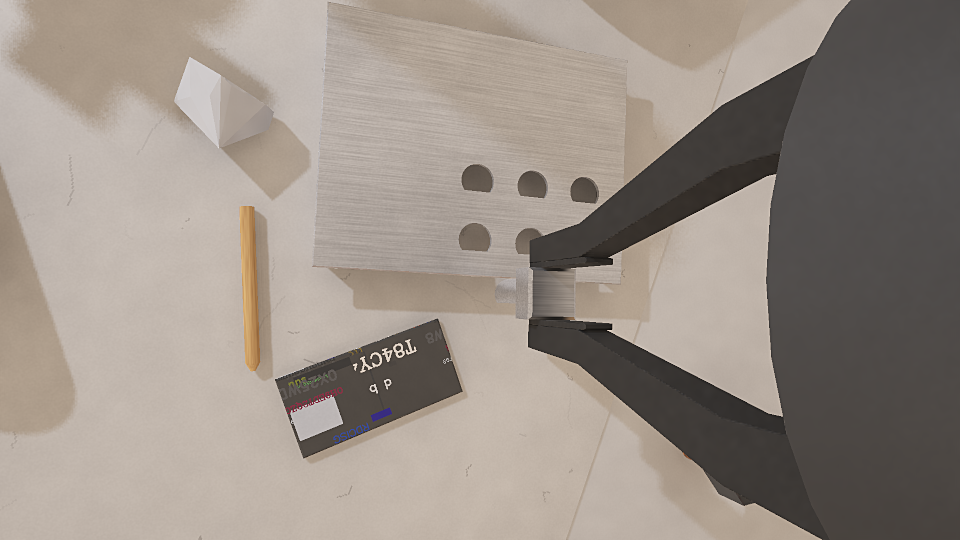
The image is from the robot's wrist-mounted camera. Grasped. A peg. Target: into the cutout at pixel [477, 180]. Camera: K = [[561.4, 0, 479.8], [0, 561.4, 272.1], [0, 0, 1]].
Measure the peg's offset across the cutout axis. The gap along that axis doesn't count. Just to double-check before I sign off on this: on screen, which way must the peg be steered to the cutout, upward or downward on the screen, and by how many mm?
Upward, 42.9 mm
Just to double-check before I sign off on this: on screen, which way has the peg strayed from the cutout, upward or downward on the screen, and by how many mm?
Downward, 42.9 mm
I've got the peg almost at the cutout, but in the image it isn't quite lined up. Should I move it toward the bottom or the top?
top
